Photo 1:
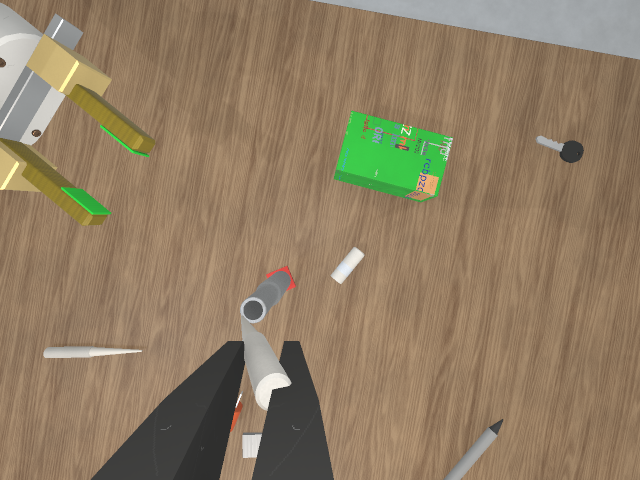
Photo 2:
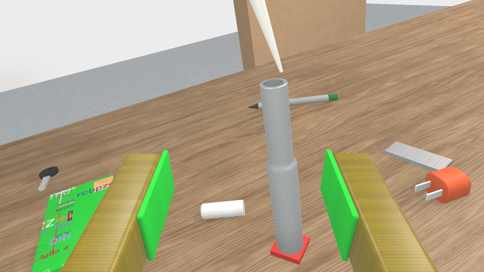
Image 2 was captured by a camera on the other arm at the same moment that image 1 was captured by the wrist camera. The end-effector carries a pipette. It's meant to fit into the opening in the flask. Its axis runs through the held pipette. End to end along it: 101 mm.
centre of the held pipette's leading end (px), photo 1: [242, 317]
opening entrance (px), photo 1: [253, 310]
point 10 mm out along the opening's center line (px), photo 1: [249, 314]
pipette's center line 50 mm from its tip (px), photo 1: [252, 341]
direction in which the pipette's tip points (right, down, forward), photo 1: [-0.33, 0.01, 0.94]
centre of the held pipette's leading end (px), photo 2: [281, 72]
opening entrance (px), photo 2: [273, 82]
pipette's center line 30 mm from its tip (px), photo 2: [263, 20]
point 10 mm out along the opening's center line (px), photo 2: [271, 66]
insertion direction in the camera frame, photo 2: [0.15, 0.86, 0.48]
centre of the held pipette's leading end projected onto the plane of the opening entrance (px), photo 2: [282, 83]
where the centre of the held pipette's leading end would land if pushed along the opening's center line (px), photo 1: [245, 314]
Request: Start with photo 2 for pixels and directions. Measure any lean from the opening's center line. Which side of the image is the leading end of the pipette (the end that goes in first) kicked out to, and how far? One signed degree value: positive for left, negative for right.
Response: -13°
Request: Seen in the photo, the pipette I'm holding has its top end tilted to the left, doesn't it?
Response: Yes
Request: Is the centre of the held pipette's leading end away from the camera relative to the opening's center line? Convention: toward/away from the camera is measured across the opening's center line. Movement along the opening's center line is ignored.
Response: no
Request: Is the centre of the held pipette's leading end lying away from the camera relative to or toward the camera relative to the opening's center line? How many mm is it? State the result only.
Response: toward, 2.0 mm
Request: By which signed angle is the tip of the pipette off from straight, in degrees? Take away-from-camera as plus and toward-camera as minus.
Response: -14°
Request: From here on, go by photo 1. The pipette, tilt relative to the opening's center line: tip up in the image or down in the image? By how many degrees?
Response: down, 1°
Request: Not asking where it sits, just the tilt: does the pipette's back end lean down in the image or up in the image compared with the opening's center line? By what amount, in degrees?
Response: up, 1°
